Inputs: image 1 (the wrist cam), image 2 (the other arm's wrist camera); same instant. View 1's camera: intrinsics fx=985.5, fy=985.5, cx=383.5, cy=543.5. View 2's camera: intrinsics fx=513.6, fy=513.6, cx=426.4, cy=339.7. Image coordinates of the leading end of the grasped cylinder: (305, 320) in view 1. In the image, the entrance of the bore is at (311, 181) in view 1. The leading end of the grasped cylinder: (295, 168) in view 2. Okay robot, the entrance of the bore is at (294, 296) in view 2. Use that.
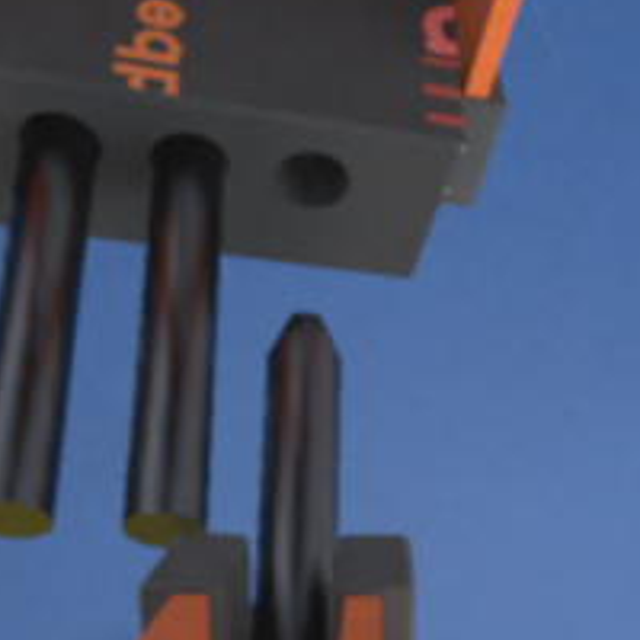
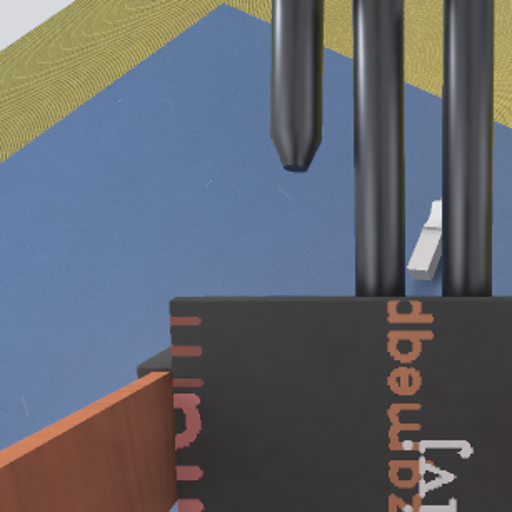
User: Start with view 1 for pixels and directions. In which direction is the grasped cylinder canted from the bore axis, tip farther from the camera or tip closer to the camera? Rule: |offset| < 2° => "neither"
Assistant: closer

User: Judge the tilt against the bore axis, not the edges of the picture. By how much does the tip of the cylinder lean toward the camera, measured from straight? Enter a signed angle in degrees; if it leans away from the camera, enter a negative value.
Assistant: 5°

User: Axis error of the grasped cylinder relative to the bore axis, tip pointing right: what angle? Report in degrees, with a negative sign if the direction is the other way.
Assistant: 2

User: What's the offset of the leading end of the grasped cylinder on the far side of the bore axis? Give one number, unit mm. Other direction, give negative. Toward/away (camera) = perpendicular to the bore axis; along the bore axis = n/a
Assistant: -0.4

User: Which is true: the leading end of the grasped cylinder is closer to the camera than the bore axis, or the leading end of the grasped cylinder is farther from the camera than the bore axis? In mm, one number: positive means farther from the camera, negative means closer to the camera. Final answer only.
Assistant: -0.4
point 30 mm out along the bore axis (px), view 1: (311, 385)
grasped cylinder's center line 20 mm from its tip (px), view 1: (299, 481)
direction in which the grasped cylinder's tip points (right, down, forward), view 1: [0.01, -0.94, 0.34]
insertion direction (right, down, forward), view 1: [-0.03, -0.91, 0.41]
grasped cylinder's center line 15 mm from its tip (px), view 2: (297, 79)
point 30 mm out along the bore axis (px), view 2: (290, 117)
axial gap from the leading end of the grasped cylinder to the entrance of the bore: 21.5 mm
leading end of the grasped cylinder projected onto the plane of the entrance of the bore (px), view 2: (298, 296)
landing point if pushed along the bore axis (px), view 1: (306, 178)

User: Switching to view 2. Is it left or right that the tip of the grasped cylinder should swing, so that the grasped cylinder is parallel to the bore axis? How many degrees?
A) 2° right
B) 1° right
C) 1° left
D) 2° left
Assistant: A

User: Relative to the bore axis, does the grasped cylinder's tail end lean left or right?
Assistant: right
